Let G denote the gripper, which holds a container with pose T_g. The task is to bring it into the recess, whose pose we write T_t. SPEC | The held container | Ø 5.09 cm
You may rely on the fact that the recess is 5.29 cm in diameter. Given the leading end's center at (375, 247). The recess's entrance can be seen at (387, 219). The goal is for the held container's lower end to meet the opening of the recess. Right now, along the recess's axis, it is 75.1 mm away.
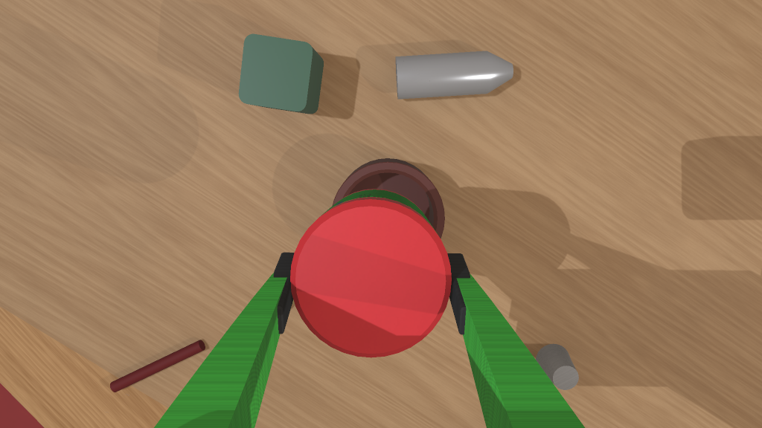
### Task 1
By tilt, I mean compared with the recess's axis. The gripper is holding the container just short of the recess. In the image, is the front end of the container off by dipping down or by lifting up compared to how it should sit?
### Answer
down
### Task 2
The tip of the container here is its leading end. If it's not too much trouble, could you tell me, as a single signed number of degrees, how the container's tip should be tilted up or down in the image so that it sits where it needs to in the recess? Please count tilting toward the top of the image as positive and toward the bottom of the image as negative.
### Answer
+3°
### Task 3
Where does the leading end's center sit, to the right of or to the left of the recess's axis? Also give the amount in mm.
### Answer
Left, 6 mm
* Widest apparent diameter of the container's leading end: 108 px
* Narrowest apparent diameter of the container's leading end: 106 px
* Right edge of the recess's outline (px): (433, 219)
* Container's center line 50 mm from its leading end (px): (371, 271)
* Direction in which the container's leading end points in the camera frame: [0.01, -0.10, 0.99]
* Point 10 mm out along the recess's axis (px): (387, 222)
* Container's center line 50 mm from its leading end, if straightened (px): (372, 279)
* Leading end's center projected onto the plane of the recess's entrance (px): (378, 218)
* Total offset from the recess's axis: 6 mm
